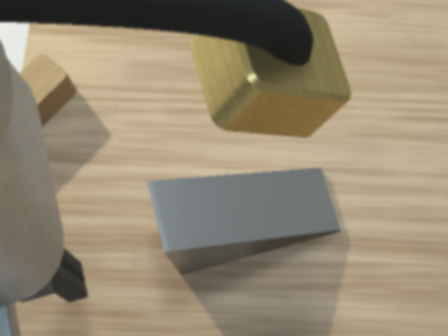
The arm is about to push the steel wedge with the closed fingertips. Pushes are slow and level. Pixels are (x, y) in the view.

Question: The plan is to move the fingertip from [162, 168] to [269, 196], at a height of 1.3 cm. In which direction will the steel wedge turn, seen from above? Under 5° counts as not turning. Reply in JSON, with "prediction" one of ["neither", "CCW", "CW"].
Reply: {"prediction": "CW"}
